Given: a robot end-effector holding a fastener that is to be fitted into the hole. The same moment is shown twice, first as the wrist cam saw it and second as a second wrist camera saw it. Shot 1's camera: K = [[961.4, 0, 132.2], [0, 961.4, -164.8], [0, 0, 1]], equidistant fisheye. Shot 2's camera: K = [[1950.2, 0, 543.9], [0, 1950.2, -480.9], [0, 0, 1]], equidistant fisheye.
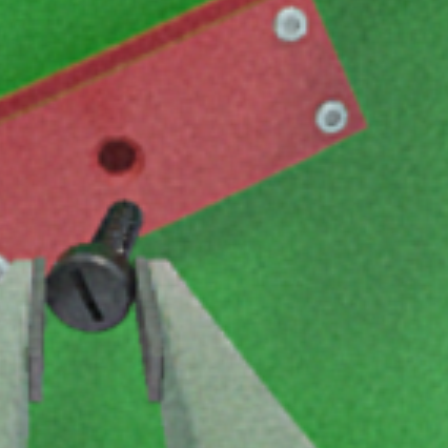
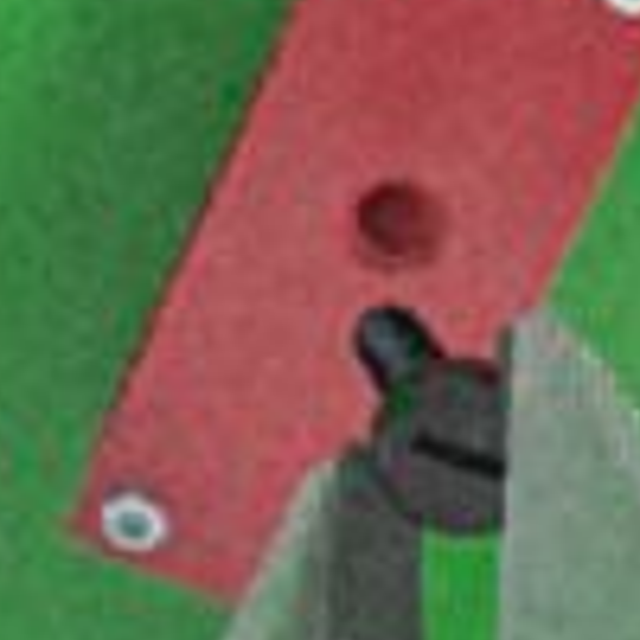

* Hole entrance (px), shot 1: (117, 161)
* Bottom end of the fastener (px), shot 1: (125, 216)
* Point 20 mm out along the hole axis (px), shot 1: (123, 202)
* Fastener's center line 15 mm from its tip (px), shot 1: (107, 254)
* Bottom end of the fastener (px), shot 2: (389, 337)
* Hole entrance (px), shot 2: (393, 224)
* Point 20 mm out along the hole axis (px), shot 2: (391, 313)
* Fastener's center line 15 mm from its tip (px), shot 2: (428, 396)
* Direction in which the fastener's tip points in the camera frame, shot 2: [-0.25, 0.13, 0.96]
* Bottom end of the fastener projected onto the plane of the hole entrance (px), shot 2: (392, 222)
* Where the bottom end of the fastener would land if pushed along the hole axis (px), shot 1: (117, 162)
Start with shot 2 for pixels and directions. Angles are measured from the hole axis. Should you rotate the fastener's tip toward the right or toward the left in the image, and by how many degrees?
Toward the right, 10°
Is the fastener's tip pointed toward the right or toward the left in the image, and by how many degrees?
Toward the left, 10°
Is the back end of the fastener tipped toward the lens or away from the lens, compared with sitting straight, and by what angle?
Toward the lens, 8°
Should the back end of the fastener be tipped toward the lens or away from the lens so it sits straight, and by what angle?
Away from the lens, 8°
